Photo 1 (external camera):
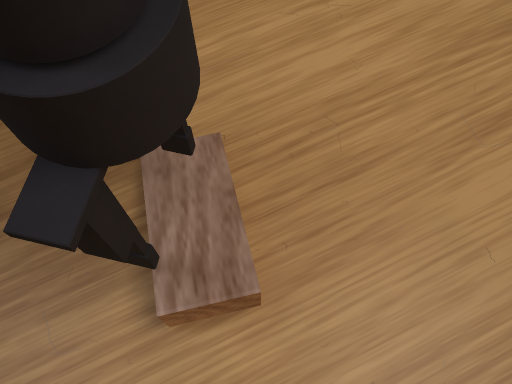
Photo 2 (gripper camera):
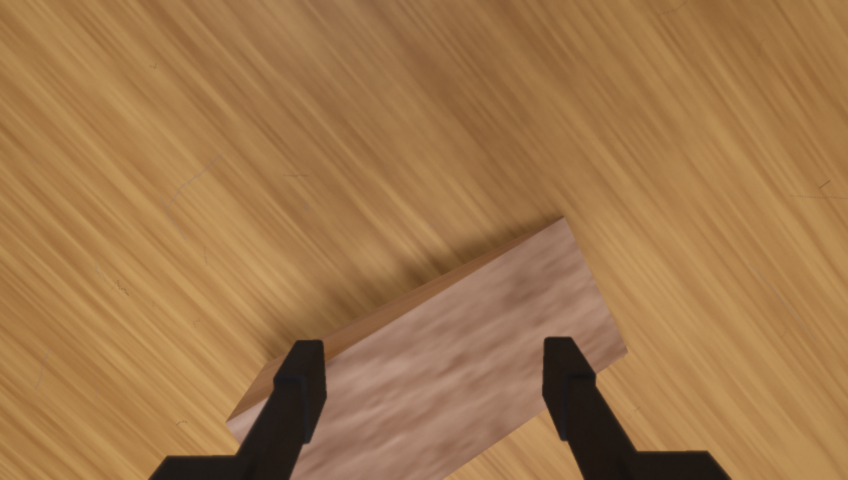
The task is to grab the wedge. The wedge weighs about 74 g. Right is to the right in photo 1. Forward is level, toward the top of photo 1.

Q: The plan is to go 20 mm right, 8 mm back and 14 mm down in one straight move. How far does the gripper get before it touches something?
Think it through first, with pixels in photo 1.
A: Path of the gripper's tip: [161, 200] to [200, 222]
Height above the table: 38 mm to 24 mm
After 11 mm, a finger hits the wedge at [173, 277].
Answer: About 11 mm
